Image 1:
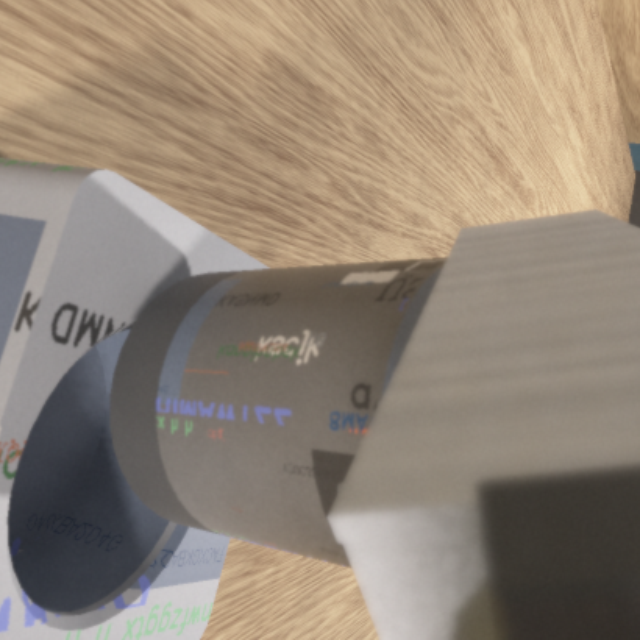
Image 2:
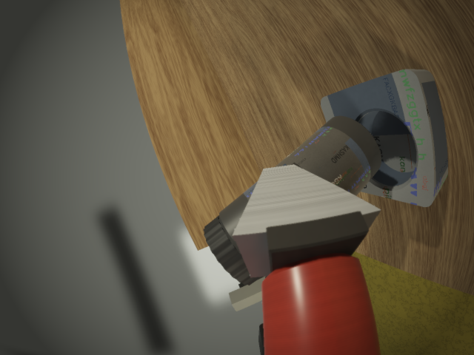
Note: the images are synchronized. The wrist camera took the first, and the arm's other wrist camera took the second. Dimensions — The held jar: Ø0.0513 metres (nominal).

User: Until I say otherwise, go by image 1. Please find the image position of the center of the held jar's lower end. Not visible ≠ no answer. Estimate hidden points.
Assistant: (211, 396)
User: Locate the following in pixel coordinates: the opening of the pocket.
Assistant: (129, 469)
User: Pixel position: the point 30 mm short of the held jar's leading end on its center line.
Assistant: (319, 405)
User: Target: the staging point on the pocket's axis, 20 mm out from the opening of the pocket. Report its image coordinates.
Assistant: (214, 495)
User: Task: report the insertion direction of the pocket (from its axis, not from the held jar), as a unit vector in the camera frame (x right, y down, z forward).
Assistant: [-0.91, -0.14, 0.40]
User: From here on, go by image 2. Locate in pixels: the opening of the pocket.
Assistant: (381, 151)
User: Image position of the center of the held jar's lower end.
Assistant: (354, 144)
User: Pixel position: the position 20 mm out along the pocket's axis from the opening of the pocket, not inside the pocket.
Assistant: (366, 160)
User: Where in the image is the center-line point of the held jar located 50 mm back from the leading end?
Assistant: (308, 189)
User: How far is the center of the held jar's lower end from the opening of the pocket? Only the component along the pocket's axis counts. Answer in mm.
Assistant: 9 mm
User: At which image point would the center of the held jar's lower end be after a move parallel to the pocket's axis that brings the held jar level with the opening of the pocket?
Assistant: (360, 141)
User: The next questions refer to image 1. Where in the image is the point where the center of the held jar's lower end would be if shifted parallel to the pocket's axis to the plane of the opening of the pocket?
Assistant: (176, 387)
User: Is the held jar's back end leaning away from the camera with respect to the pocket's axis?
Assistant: no
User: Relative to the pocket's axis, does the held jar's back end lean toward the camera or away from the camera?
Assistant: toward
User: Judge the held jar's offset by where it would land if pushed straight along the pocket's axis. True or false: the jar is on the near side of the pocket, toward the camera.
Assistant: False
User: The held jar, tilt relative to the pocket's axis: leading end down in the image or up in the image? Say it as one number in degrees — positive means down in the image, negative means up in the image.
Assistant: 4.5
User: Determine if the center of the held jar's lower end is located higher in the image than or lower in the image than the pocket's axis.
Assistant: higher
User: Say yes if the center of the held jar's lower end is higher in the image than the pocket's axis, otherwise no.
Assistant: yes
